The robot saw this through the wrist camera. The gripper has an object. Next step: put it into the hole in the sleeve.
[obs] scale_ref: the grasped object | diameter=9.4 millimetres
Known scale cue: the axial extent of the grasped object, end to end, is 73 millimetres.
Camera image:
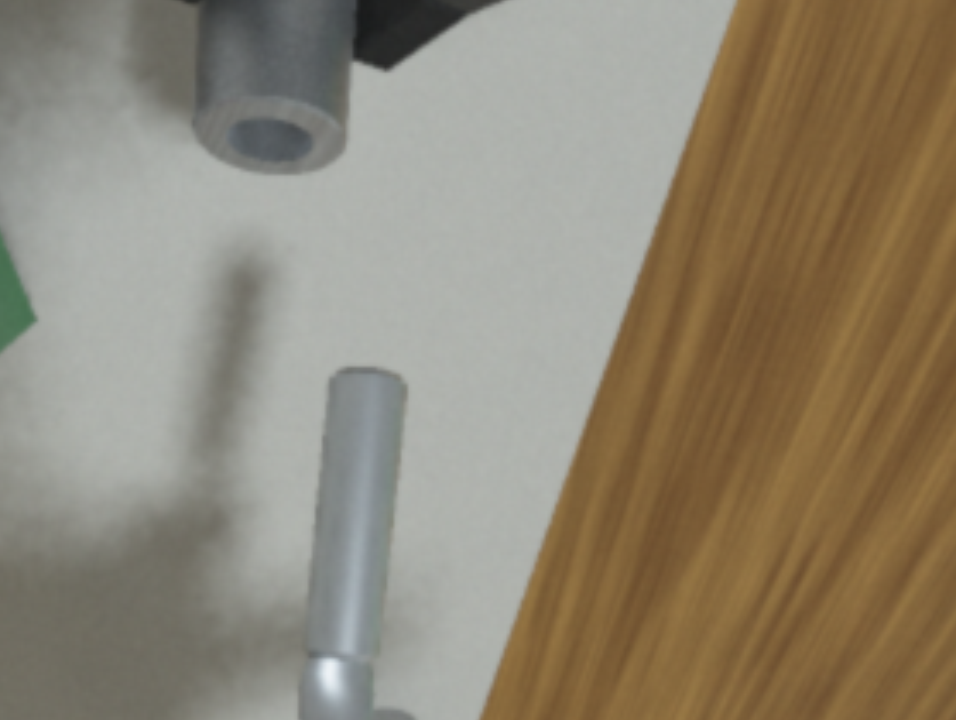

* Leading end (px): [369, 375]
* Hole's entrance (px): [269, 140]
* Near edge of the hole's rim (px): [268, 118]
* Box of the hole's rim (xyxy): [226, 118, 313, 162]
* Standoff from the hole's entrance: 24 mm
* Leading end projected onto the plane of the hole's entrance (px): [384, 150]
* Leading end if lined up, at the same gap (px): [257, 367]
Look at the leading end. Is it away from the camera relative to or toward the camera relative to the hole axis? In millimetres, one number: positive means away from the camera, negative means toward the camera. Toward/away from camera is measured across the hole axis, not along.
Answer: 0
